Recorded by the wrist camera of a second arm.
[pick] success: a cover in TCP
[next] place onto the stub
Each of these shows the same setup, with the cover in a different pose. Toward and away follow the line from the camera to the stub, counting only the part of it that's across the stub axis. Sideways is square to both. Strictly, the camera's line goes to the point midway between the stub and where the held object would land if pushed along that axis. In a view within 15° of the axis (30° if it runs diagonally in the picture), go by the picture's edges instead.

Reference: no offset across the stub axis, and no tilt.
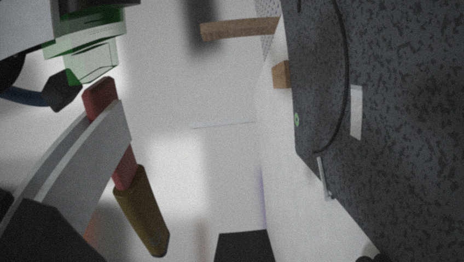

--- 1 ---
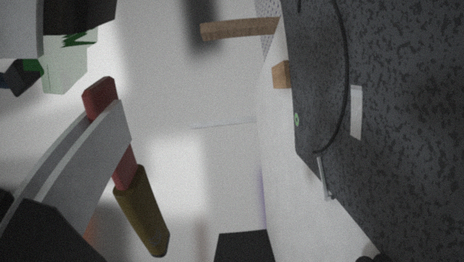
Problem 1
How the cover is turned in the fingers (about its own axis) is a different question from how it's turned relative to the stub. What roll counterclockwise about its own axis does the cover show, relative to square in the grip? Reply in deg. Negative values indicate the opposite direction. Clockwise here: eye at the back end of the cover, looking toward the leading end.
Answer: 0

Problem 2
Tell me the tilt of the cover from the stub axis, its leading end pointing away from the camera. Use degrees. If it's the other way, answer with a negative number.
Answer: 11

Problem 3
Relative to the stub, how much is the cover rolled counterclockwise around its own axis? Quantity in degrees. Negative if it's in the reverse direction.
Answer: 9
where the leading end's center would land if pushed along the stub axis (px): (68, 87)
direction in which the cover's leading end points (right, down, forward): [-0.27, 0.79, 0.55]

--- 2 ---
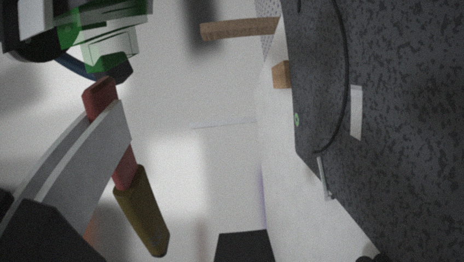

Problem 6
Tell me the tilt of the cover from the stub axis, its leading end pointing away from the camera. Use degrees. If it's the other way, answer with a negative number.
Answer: 0

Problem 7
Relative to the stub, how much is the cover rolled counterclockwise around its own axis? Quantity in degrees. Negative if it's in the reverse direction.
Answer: -12

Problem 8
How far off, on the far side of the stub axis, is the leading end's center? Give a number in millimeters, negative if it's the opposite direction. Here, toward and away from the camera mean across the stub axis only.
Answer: 2.1
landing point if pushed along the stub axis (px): (116, 75)
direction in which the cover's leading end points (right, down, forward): [0.03, 0.82, 0.58]

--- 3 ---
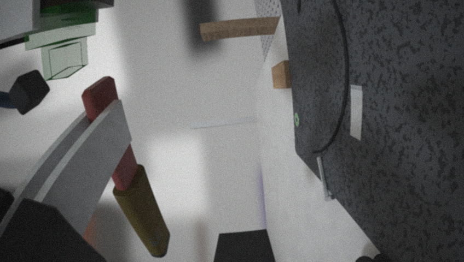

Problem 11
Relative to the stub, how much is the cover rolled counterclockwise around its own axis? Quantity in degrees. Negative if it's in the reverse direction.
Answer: 17
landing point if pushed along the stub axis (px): (72, 88)
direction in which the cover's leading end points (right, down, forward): [-0.11, 0.87, 0.47]

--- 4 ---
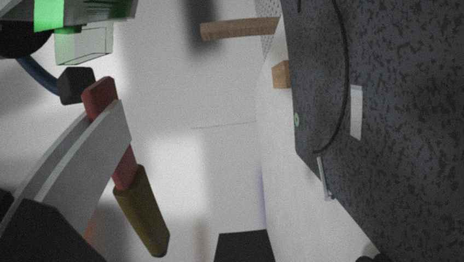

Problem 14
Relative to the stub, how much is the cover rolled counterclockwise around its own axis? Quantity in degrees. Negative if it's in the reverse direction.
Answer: -2

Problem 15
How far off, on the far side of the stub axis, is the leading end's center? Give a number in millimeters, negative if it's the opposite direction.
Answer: -4.4
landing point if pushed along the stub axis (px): (92, 86)
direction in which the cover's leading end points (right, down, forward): [-0.14, 0.87, 0.47]

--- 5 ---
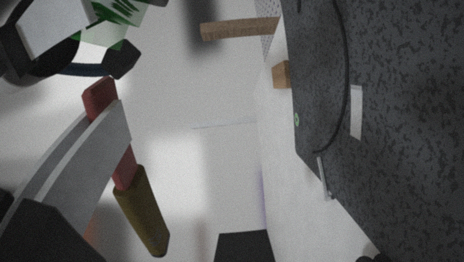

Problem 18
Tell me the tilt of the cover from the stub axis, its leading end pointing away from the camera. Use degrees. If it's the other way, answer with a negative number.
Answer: -3

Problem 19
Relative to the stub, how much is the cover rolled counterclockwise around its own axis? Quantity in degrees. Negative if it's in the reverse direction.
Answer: 2

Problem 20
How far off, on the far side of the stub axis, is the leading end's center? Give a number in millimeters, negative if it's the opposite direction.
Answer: 0.2
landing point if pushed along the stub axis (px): (103, 80)
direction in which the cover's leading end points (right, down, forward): [-0.36, 0.91, 0.20]

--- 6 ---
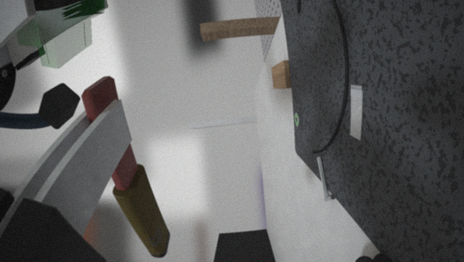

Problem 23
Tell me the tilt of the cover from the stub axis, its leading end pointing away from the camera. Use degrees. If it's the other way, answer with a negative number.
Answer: 18

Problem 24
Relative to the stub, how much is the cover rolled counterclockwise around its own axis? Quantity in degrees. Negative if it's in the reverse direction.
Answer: -3

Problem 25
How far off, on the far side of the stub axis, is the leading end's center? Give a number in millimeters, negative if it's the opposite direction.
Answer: 9.9
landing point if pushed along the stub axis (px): (74, 85)
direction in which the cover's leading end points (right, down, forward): [-0.26, 0.69, 0.67]

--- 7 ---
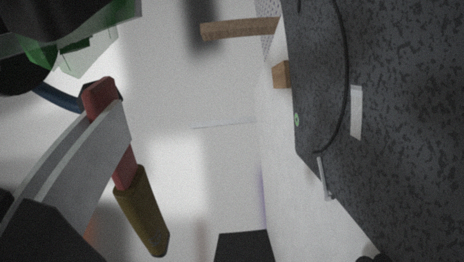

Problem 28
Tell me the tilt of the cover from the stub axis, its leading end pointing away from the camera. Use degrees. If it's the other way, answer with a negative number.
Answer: 31

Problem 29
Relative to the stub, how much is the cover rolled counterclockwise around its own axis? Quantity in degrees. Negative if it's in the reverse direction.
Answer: -15

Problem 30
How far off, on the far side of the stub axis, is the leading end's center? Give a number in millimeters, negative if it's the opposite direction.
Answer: -4.6
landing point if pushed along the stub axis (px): (96, 85)
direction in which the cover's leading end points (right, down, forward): [-0.22, 0.45, 0.87]
